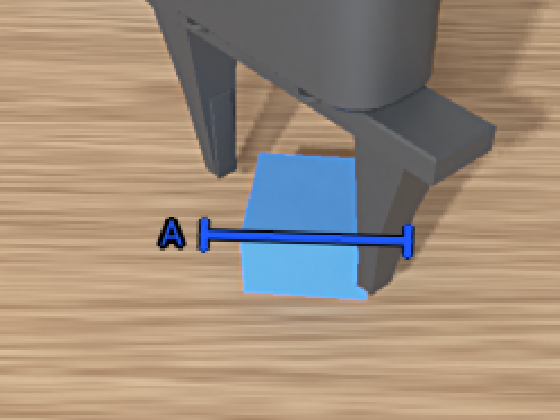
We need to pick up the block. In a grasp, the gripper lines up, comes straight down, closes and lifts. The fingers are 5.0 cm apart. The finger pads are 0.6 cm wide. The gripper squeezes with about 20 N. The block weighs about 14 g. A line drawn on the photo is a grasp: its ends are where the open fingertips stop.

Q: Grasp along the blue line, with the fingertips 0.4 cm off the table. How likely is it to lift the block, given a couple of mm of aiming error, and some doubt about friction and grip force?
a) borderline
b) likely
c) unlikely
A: b
